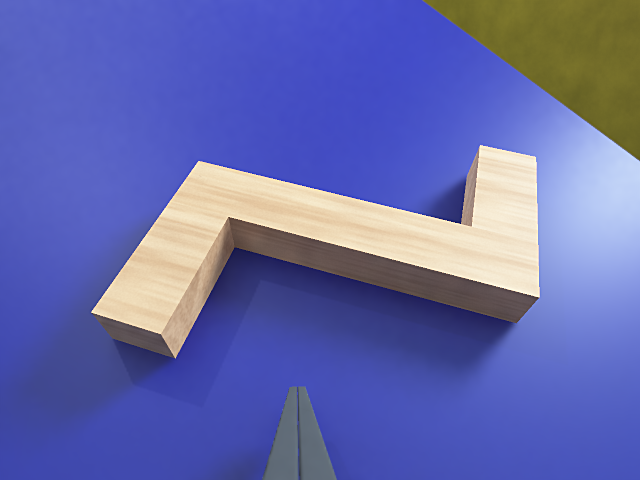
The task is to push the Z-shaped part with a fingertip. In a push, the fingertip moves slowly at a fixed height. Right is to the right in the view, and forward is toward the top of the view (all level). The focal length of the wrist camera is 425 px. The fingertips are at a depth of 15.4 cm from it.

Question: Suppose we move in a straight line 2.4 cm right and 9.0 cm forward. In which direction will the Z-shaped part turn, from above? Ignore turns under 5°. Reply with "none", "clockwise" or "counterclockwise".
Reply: none
